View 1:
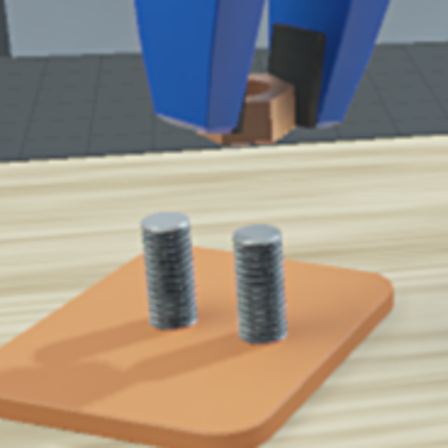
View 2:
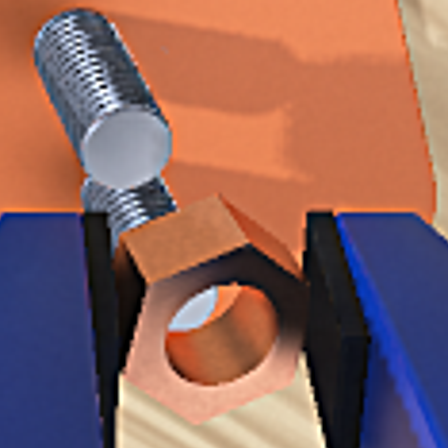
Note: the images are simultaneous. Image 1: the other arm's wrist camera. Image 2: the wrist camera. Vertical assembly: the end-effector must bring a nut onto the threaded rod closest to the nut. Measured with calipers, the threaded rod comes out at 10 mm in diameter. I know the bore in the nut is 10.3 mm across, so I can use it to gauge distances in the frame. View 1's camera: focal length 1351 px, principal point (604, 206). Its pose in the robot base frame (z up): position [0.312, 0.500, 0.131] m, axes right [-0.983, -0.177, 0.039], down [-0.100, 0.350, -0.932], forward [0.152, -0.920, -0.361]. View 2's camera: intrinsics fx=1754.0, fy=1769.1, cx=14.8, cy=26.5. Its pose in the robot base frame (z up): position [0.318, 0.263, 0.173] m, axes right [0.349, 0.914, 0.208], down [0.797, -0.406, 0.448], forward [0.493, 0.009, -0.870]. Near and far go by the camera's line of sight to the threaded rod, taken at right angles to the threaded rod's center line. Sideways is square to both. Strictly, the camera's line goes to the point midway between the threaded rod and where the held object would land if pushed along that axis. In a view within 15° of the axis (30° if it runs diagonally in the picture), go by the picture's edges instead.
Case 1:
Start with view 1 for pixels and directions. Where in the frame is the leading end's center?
(245, 129)
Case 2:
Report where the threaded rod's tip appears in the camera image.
(257, 232)
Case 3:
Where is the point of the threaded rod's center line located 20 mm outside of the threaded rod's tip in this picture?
(251, 136)
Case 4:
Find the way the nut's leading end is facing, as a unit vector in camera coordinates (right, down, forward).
[-0.05, 0.92, 0.40]
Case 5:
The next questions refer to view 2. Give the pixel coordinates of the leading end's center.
(189, 281)
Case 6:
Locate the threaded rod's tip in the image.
(127, 150)
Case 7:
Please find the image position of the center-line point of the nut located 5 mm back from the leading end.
(208, 313)
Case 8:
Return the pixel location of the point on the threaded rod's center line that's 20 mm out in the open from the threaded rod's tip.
(186, 264)
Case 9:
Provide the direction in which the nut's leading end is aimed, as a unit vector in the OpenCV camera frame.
[-0.23, -0.42, 0.88]
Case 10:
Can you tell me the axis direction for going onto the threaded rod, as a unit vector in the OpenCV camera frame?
[-0.21, -0.45, 0.87]
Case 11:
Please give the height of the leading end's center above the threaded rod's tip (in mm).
21.0
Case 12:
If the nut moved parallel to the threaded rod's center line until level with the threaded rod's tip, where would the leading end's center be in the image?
(128, 161)
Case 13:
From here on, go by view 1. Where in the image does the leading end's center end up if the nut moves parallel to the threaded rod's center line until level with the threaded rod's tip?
(252, 231)
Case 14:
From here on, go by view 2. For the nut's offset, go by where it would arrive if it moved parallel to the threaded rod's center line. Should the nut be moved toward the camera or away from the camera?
toward the camera
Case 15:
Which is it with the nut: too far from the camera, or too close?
Too far from the camera, 1.2 mm.
